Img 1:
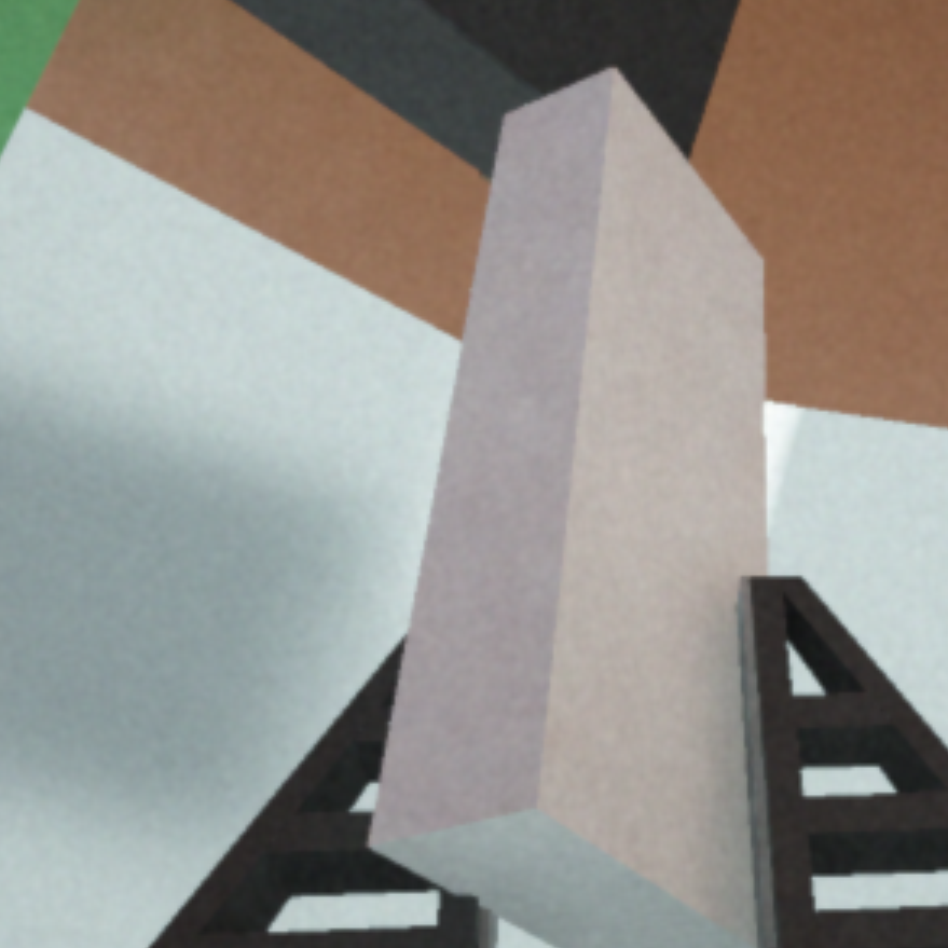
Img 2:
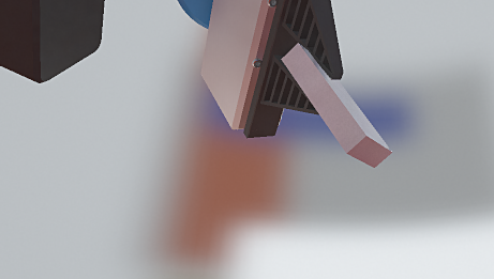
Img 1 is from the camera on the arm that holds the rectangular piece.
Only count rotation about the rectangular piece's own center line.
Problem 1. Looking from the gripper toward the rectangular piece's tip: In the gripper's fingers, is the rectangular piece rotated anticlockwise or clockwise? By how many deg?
anticlockwise, 32°

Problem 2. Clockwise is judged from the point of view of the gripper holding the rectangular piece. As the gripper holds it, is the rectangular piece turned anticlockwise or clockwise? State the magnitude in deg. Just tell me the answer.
anticlockwise, 32°

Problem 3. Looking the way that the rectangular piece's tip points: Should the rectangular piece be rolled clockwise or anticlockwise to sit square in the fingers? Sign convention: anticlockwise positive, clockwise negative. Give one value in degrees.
-32
